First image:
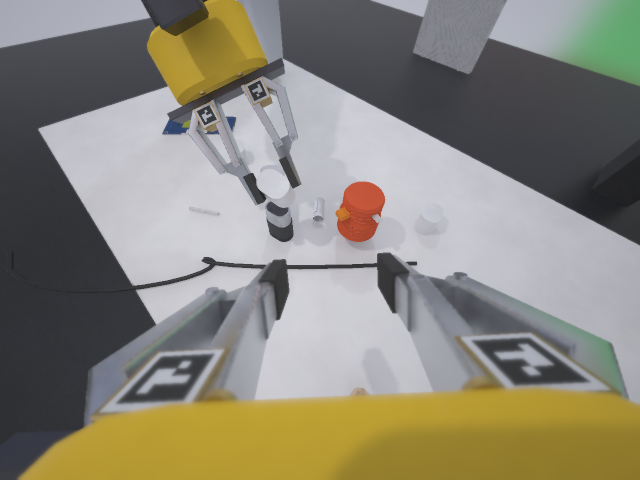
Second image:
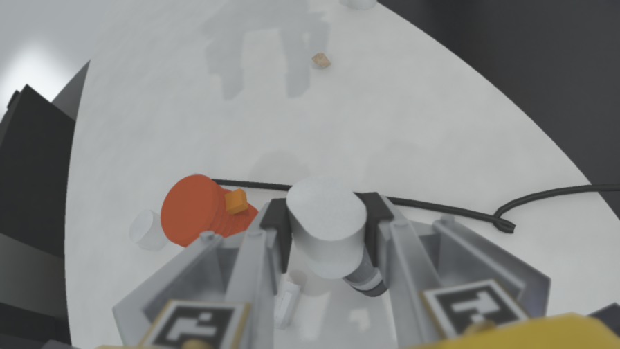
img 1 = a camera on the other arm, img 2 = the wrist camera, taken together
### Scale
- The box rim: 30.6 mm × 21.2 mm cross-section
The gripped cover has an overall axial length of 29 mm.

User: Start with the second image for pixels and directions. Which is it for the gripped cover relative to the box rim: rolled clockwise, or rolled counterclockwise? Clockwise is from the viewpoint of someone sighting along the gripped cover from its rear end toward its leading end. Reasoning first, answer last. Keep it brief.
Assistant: Across its leading end, its midline runs from [303, 259] to [350, 234]
Matched to the box rim, that would run from [304, 261] to [349, 232]
So it's rolled about 4° clockwise
Answer: clockwise
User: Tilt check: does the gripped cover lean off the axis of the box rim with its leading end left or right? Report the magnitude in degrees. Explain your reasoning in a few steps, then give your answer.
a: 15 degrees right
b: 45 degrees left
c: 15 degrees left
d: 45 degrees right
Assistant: Leading end at [327, 246]
20 mm back along its center line: [326, 218]
If it were straight, that would be at [312, 234]
The difference has a component of 12.5 px right
At about 2.41 px/mm, that's 12.5 / 2.41 = 5.2 mm
Its rear end leans asin(5.2 / 20) = 15° that way, so its leading end points left
Answer: c
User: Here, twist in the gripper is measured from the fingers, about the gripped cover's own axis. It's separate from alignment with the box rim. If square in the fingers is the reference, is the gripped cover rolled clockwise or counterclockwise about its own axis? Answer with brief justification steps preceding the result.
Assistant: Across its leading end, its midline runs from [303, 259] to [350, 234]
Square in the fingers, that would run from [299, 248] to [355, 244]
So it's rolled about 30° counterclockwise
Answer: counterclockwise
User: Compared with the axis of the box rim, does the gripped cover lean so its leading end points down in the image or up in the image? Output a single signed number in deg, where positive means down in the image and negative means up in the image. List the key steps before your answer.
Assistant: Leading end at [327, 246]
20 mm back along its center line: [326, 218]
If it were straight, that would be at [312, 234]
The difference has a component of 15.6 px up in the image
At about 2.38 px/mm, that's 15.6 / 2.38 = 6.6 mm
Its rear end leans asin(6.6 / 20) = 19° that way, so its leading end points down in the image
Answer: 19
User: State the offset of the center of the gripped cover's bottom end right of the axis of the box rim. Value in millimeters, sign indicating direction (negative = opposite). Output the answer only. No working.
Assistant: -6.0
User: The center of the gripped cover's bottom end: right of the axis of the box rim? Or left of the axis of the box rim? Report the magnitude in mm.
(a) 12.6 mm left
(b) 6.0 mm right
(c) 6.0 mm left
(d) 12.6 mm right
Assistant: c
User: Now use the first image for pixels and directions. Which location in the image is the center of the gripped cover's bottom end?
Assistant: [280, 194]
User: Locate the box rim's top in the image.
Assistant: [277, 208]
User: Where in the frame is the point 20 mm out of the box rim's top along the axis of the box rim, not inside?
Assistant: [275, 196]
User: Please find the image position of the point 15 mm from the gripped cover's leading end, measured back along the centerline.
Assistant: [276, 188]
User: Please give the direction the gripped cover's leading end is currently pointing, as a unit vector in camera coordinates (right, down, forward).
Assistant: [0.11, 0.17, 0.98]
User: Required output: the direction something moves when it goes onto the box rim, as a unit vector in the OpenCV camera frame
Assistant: [-0.04, 0.55, 0.84]
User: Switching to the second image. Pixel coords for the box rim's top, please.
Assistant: [352, 258]
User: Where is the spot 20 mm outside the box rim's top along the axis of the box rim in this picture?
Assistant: [342, 249]
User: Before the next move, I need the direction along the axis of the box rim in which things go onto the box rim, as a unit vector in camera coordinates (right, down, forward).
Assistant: [0.35, 0.44, 0.83]
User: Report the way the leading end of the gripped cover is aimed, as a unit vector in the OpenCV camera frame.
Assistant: [0.07, 0.73, 0.68]
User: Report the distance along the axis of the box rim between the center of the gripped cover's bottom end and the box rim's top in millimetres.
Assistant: 22.5 mm
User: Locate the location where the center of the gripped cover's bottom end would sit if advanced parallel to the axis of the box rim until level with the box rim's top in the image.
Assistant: [340, 257]
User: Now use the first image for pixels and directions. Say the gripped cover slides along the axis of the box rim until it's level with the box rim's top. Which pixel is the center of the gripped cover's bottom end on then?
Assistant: [282, 207]
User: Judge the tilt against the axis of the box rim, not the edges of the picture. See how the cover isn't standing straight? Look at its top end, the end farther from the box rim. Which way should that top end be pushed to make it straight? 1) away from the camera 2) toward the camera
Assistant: 1
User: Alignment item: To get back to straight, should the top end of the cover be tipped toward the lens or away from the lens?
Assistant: The top end should be tipped 21° away from the lens.
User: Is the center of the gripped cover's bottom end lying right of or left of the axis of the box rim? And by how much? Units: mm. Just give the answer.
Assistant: 6.1 mm right
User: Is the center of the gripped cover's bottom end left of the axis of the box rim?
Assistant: no
